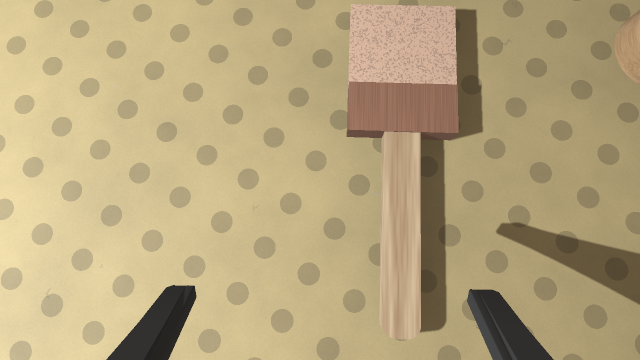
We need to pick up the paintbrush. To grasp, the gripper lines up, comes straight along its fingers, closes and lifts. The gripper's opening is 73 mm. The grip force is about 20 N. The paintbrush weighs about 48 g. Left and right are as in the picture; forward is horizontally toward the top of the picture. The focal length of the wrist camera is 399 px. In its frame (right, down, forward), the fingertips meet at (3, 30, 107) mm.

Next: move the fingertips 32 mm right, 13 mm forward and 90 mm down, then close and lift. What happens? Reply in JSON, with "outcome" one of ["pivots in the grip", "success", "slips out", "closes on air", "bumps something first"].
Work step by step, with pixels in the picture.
Open fingertips: (321, 247) and (470, 248)
Their height above the table: 7 mm
Way in: clear.
The fingers overlap it by 8 mm from their tips.
Width at the pads: 17 mm
Once gripped, the pads press on it head-on.
Weight: about 48 g
Center of mass: (400, 125)
The pads can hold that.
Answer: {"outcome": "success"}
